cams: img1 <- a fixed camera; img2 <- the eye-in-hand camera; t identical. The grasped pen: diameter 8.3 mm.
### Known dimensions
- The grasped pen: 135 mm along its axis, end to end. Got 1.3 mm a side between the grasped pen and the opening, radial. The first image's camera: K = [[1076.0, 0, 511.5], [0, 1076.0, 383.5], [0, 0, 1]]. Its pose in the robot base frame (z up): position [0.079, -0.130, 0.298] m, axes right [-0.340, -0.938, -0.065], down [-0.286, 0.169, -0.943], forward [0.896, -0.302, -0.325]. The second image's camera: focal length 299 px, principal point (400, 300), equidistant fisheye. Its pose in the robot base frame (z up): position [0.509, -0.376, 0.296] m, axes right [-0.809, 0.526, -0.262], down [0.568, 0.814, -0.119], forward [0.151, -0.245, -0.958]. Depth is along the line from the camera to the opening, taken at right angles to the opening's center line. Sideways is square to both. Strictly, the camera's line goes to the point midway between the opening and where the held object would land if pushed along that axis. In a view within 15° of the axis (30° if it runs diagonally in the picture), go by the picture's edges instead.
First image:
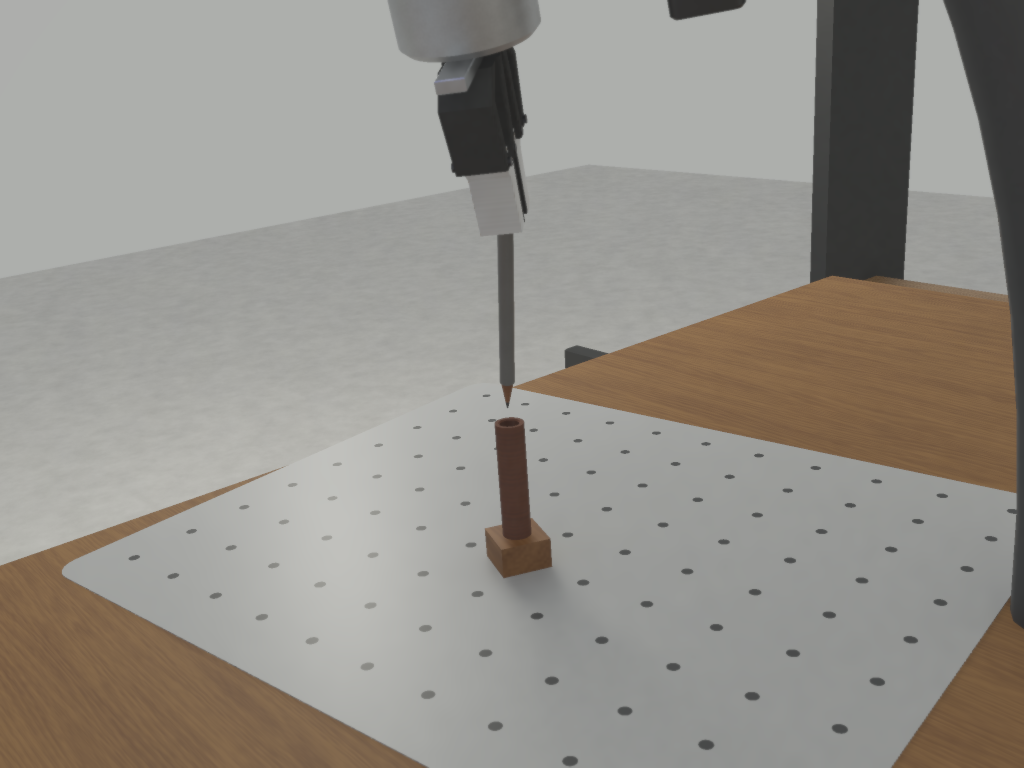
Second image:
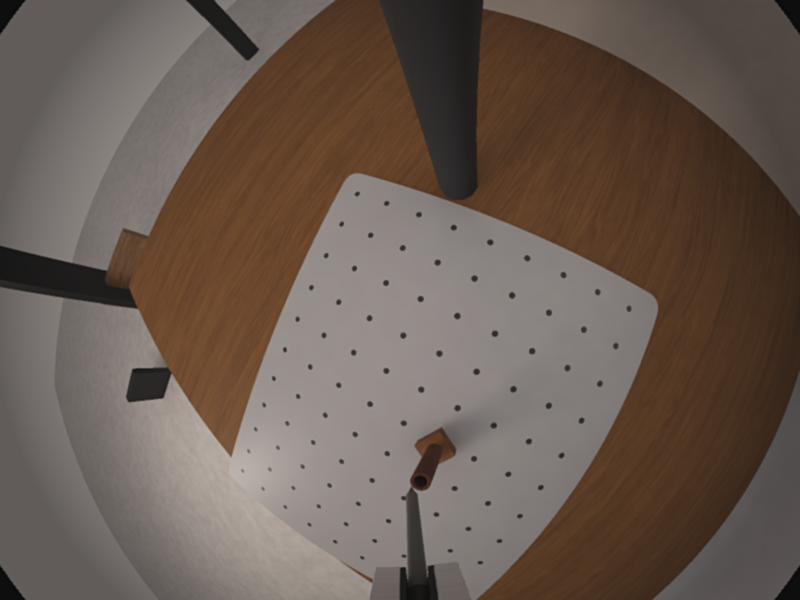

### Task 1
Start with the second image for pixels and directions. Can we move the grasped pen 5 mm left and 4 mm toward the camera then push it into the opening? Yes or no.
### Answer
No. That move goes the wrong way. Tilt the grasped pen's back end 11.1° left and 11.5° away from the camera, pivoting on its leading end. Move the grasped pen 5 mm right and 4 mm toward the camera. Then slide it straight in.
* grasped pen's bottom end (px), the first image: (507, 407)
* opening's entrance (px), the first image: (509, 422)
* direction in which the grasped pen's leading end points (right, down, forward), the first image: [0.01, 0.82, 0.57]
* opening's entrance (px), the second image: (420, 481)
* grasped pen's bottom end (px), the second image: (411, 486)
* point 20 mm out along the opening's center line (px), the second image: (414, 494)
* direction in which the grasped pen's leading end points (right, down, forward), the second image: [0.01, 0.24, 0.97]
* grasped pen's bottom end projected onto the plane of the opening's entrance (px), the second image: (413, 483)
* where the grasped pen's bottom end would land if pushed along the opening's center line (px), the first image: (508, 418)
